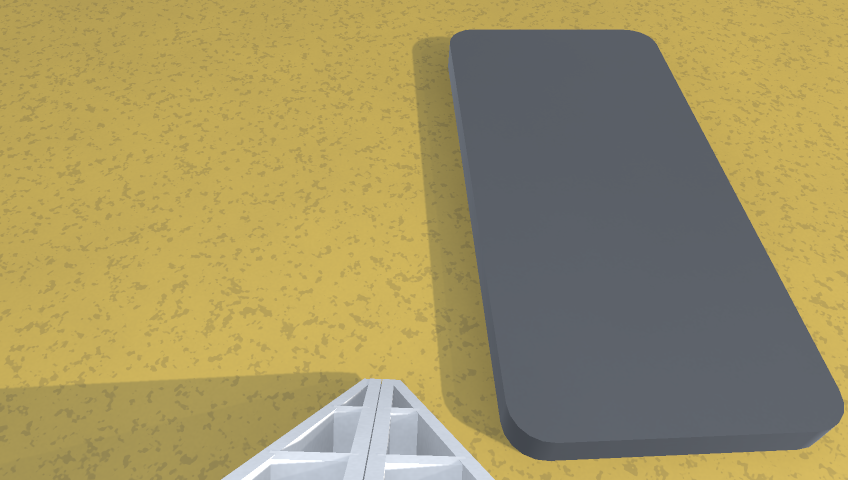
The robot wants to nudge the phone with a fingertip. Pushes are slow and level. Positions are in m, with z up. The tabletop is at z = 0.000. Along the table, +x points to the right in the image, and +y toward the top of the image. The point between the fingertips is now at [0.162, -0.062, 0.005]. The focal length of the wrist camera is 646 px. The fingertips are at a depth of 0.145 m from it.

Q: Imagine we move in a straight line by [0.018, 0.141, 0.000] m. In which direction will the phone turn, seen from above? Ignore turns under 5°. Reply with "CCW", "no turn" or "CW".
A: no turn
